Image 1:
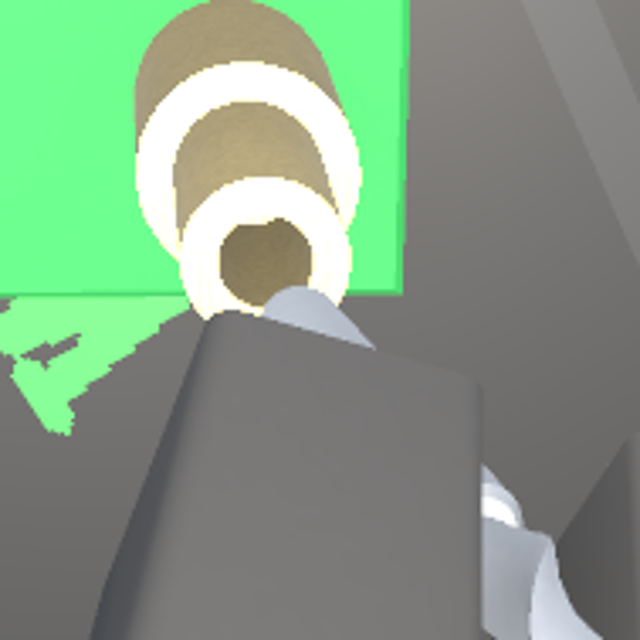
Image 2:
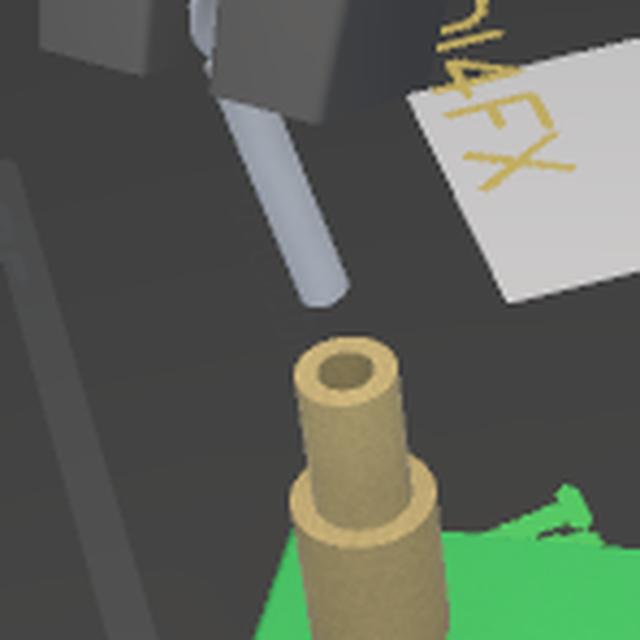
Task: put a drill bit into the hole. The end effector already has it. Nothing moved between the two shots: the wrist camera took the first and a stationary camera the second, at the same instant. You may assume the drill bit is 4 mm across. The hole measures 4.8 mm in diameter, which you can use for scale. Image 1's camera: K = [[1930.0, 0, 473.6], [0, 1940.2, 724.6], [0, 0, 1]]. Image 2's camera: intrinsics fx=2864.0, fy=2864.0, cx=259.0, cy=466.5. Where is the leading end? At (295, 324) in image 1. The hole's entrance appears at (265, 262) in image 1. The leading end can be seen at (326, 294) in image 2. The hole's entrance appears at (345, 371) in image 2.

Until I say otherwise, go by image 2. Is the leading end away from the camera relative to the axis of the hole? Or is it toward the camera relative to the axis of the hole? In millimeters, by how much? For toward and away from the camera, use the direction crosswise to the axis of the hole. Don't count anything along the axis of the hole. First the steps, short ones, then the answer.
Image 2: leading end at (326, 294), hole at (345, 371)
Image 1: leading end at (295, 324), hole at (265, 262)
Let g be the gap along the axis, d the offset away from image 2's camera, and s the offset to the right in image 2
s ≈ -0.7 mm
In image 2 it looks 6.3 mm out along the axis: 0.75 g + 0.66 d = 6.3
In image 1 it looks 3.0 mm out along the axis: 0.33 g + 0.93 d + 0.14 s = 3.0
Solving: g = 8.0 mm, d = 0.5 mm
=> Away, 0.5 mm
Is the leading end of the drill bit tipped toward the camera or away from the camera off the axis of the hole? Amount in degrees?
Toward, 3°
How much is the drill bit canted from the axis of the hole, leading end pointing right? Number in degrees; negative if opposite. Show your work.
Leading end at (326, 294)
20 mm back along its center line: (245, 97)
If it were straight, that would be at (297, 91)
The difference has a component of 52.9 px left
At about 13.21 px/mm, that's 52.9 / 13.21 = 4.0 mm
Its rear end leans asin(4.0 / 20) = 12° that way, so its leading end points right
=> +12
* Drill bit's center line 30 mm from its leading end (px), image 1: (539, 611)
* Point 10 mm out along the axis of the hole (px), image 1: (279, 335)
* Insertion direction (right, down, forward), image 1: [-0.15, -0.53, 0.83]
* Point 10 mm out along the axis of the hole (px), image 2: (333, 277)
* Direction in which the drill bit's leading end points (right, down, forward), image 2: [0.32, 0.71, 0.63]
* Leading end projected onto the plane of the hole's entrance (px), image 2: (336, 367)
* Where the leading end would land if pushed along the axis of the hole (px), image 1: (283, 267)
